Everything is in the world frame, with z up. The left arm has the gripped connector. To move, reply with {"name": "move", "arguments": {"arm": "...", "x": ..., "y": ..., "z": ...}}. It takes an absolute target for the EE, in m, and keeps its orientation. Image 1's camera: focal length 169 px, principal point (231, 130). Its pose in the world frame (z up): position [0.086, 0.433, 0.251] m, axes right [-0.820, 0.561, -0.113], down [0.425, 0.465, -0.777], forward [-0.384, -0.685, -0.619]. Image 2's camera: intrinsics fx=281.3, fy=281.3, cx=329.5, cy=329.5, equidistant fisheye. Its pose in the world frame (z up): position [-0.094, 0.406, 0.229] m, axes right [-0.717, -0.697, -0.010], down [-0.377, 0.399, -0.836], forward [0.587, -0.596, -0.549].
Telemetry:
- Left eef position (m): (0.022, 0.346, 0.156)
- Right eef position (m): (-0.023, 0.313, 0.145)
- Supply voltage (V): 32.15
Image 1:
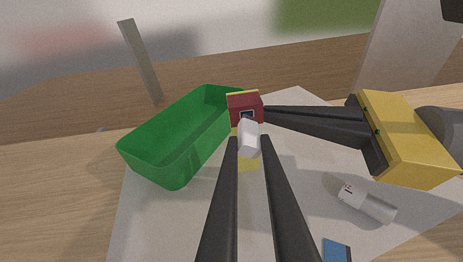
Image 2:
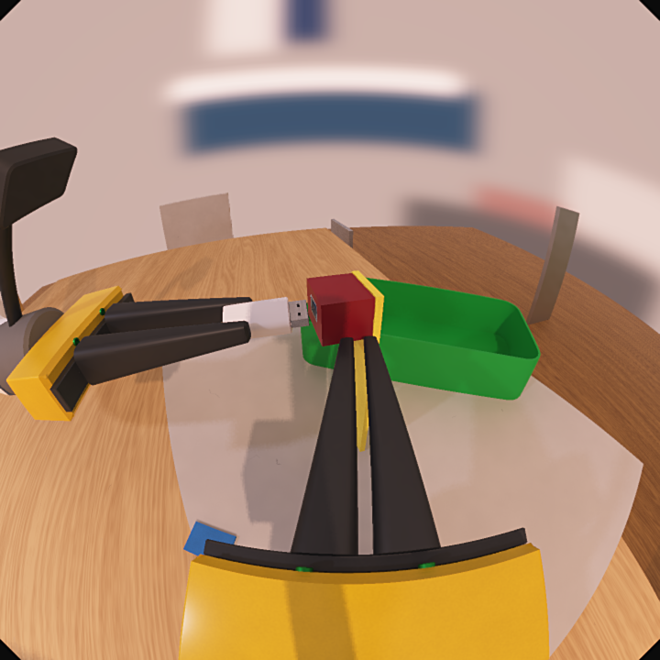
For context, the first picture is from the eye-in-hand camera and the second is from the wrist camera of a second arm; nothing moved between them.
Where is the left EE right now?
(0.022, 0.346, 0.156)
